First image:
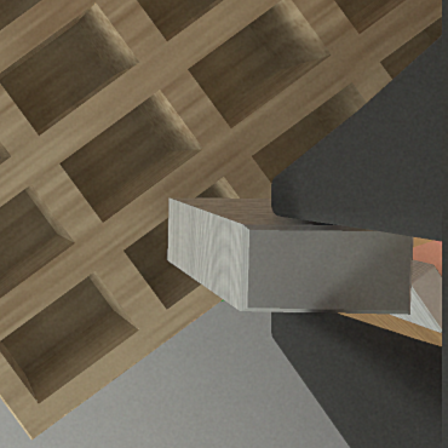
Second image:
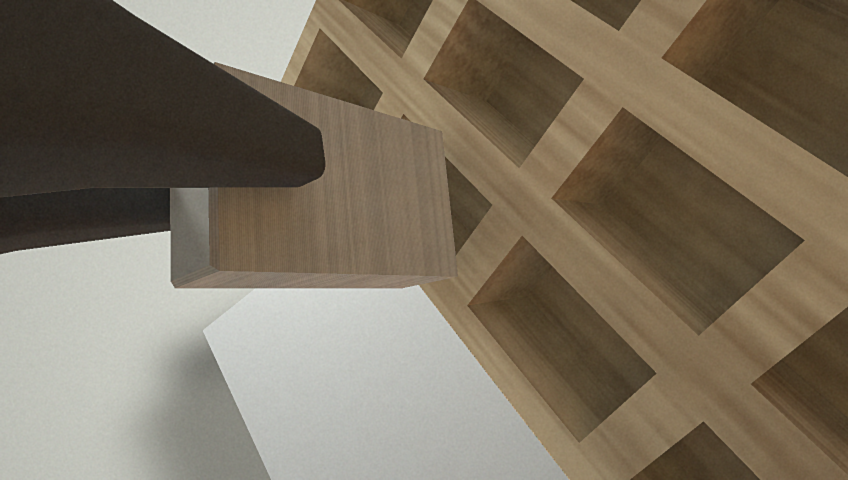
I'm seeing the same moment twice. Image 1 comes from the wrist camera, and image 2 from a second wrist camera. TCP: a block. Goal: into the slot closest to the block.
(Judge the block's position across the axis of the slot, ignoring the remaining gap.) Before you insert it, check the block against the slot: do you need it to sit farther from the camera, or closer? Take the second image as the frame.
Farther
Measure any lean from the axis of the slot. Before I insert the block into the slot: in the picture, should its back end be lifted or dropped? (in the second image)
Dropped
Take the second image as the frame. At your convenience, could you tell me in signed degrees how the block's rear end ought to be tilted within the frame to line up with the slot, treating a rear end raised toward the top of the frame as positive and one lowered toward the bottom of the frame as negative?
-3°
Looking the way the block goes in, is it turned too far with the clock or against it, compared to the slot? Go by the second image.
With it
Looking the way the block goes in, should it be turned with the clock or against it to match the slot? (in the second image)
Against it
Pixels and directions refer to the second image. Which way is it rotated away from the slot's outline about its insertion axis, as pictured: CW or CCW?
CW
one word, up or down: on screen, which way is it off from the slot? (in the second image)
down
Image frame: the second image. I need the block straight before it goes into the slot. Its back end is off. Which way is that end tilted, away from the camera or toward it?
Away from the camera.
